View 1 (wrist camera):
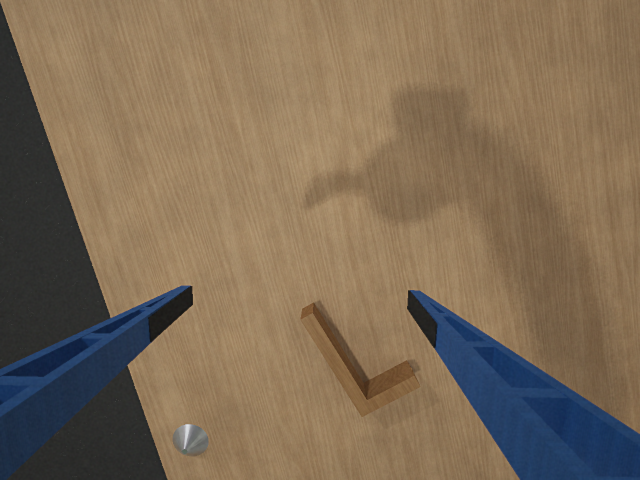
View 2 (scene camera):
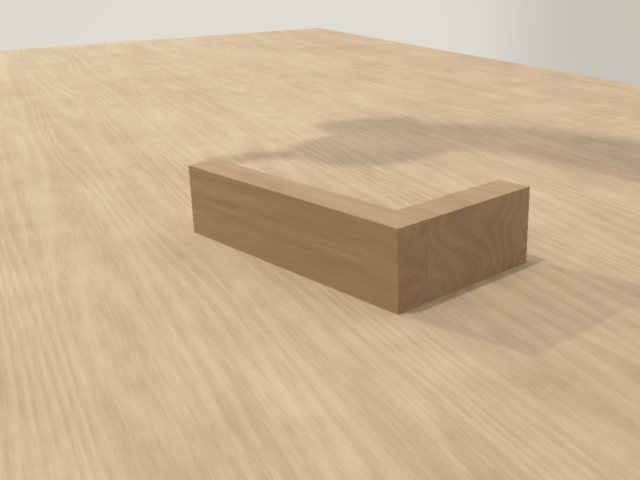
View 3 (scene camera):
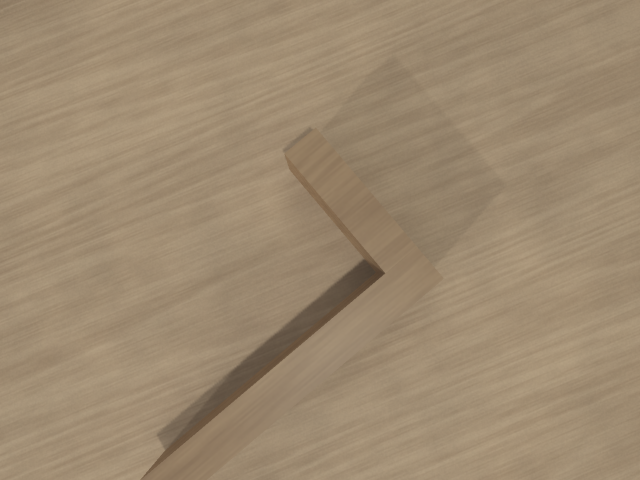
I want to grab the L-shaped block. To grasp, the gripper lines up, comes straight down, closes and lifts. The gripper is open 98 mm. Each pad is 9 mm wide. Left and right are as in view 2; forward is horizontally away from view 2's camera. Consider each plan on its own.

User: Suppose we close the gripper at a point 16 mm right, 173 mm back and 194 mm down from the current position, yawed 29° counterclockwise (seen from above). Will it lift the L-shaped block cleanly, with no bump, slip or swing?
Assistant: No.

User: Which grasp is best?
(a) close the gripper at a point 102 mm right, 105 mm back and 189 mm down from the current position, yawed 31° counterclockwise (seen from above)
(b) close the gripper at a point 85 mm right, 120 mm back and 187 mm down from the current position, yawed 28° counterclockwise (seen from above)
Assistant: (b)

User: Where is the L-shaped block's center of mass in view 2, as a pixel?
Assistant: [344, 229]
